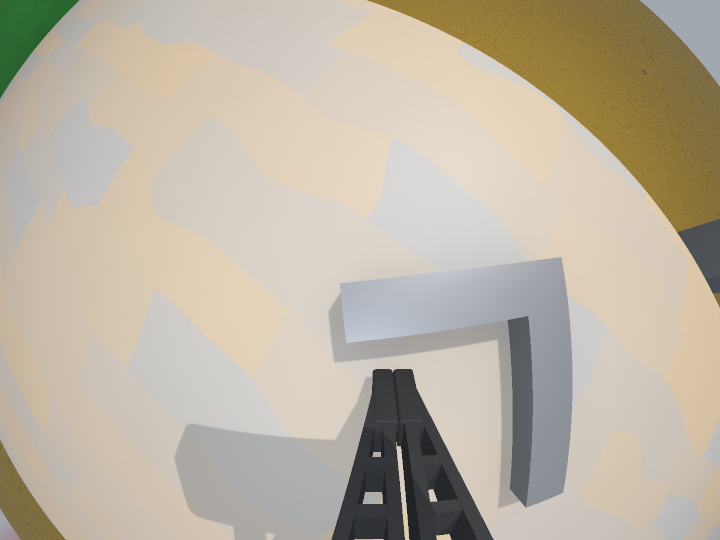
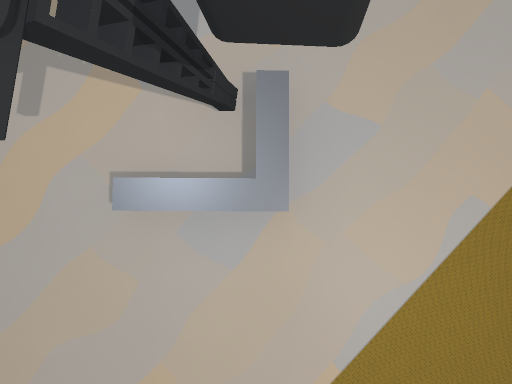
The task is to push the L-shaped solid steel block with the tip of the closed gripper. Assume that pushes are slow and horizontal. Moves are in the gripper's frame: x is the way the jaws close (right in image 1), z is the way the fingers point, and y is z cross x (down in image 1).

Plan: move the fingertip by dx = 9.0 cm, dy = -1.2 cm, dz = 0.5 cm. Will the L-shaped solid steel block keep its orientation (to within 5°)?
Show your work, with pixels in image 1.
The push goes from [392, 381] to [587, 335].
In image 1, it goes mostly right.
The center of mass is at [506, 359]. Projected to the push's height, it's at [502, 358].
The push's line passes through the center of mass.
Pushing right, through the center of mass, slides it with almost no turn.
Answer: Yes.

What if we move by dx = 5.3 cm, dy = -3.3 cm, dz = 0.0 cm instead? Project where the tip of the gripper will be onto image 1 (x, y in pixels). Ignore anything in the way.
[538, 298]
